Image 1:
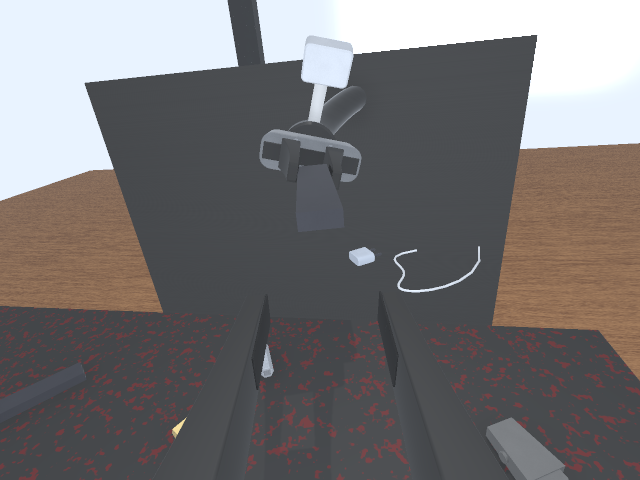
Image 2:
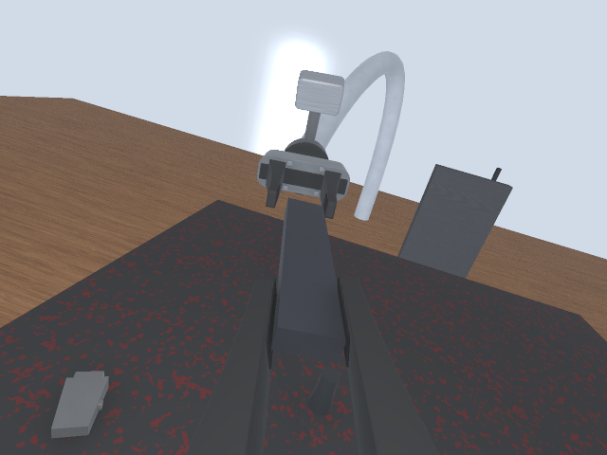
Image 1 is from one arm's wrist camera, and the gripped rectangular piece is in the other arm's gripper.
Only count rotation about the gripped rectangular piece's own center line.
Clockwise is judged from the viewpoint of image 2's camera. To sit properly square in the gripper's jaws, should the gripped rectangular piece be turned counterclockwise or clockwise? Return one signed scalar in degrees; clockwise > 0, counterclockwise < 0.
-16
